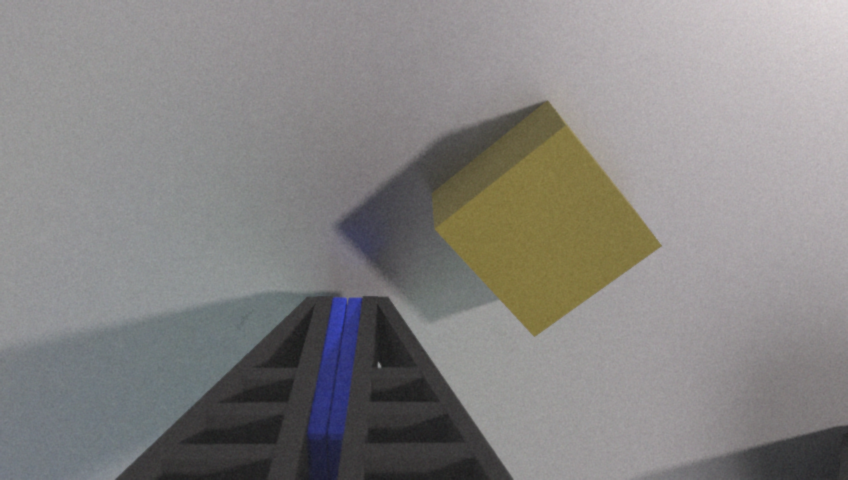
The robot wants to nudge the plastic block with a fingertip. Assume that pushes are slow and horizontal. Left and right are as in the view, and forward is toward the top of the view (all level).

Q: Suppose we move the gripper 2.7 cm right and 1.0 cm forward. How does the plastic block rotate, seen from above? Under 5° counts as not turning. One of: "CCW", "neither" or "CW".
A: CCW
